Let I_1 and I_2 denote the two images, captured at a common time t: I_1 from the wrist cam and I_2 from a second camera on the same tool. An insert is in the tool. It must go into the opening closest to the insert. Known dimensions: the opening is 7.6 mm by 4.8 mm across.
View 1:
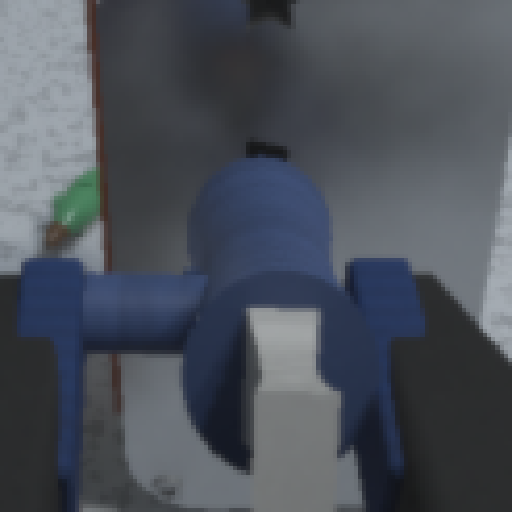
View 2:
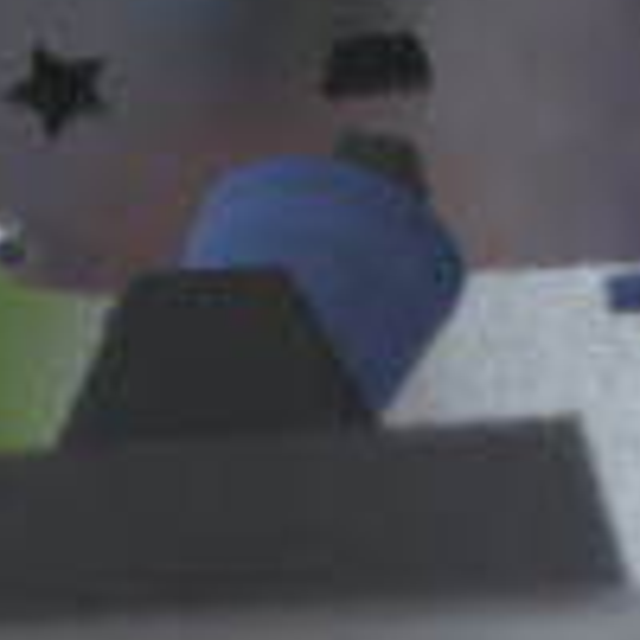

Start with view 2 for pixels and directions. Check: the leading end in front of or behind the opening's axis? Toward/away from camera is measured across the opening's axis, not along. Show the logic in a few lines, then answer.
View 2: leading end at [379, 159], opening at [376, 67]
View 1: leading end at [254, 208], opening at [266, 167]
Let g be the gap along the axis, d the offset away from view 2's camera, and s the offset to the right in view 2
s ≈ -0.4 mm
In view 2 it looks 5.8 mm out along the axis: 0.53 g + 0.85 d = 5.8
In view 1 it looks 4.2 mm out along the axis: 0.6 g - 0.07 d + 0.8 s = 4.2
Solving: g = 7.8 mm, d = 2.0 mm
So: behind
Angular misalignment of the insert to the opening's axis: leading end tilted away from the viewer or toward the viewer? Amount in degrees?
1 degree toward
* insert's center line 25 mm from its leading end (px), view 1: [267, 295]
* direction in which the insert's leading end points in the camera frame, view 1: [0.05, -0.22, 0.97]
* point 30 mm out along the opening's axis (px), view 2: [410, 369]
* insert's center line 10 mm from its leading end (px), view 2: [328, 258]
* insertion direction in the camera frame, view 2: [0.06, -0.61, 0.79]
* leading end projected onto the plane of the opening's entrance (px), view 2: [372, 92]
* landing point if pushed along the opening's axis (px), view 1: [249, 165]
